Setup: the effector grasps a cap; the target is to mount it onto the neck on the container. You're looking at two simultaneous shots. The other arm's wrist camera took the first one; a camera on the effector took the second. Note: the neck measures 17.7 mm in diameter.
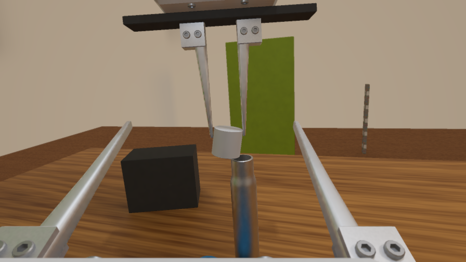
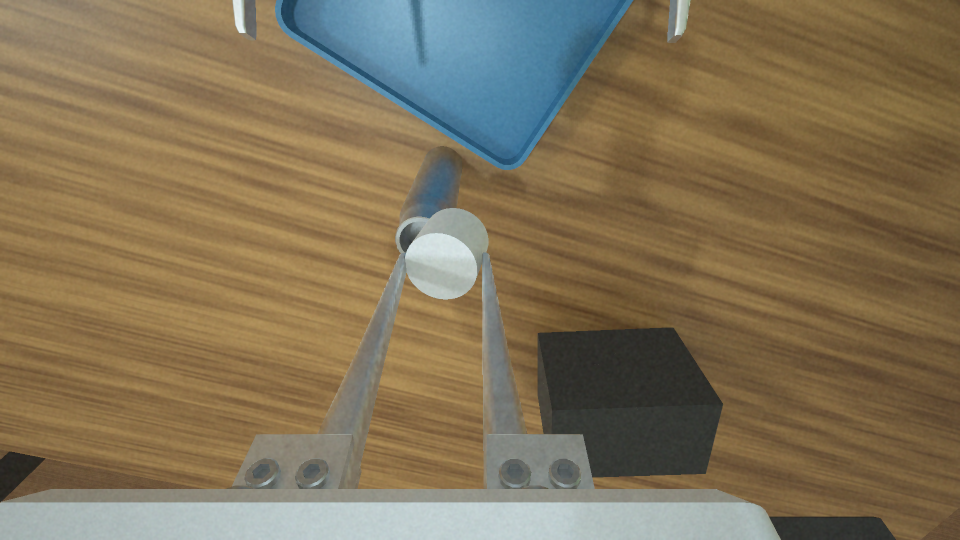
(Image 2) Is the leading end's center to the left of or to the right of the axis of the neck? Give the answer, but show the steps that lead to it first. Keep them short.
Leading end at x=456, y=238, neck at x=420, y=241
Gap along the axis ≈ 4.4 mm
Pushed straight on, it lands at x=456, y=233
Its miss has a component of 33.7 px right
Scale that way ≈ 2.95 px/mm
Offset = 33.7 / 2.95 = 11.4 mm
=> Right

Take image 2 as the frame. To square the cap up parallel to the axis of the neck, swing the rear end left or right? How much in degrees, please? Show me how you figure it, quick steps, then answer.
Leading end at x=456, y=238
20 mm back along its center line: x=440, y=266
If it were straight, that would be at x=452, y=266
The difference has a component of 11.3 px left
At about 3.43 px/mm, that's 11.3 / 3.43 = 3.3 mm
Its rear end leans asin(3.3 / 20) = 9° that way, so its leading end points right
=> 9 degrees right

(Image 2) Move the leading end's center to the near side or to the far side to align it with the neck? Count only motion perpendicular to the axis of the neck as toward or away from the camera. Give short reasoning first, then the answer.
Image 2: leading end at x=456, y=238, neck at x=420, y=241
Image 1: leading end at x=225, y=154, neck at x=241, y=157
Let g be the gap along the axis, d the offset away from image 2's camera, and s the offset to the right in image 2
s ≈ 11.4 mm
In image 2 it looks -4.1 mm out along the axis: 0.42 g + 0.9 d - 0.08 s = -4.1
In image 1 it looks 3.1 mm out along the axis: 0.95 g + 0.32 d + 0.07 s = 3.1
Solving: g = 4.3 mm, d = -5.5 mm
=> Far side

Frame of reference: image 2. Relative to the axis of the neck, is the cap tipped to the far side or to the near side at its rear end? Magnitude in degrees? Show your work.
If it were straight, the cap would be seen about 24° from end-on
It's seen about 28° from end-on
Its rear end leans 28 - 24 = 4° to the far side, so its leading end points to the near side
=> 4 degrees to the far side
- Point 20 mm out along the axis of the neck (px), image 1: x=240, y=132
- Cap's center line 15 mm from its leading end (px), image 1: x=227, y=135
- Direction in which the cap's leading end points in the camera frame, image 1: [-0.11, 0.97, 0.21]
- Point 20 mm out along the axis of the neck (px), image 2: x=412, y=267
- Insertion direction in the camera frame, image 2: [0.00, -0.46, 0.89]
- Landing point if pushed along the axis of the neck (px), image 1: x=226, y=159

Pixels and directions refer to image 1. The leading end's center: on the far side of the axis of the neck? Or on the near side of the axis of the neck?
Near side

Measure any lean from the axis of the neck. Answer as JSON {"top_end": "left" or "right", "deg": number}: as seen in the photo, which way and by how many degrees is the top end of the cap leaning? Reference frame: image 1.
{"top_end": "right", "deg": 10}

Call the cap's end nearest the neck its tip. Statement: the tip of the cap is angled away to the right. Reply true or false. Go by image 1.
false
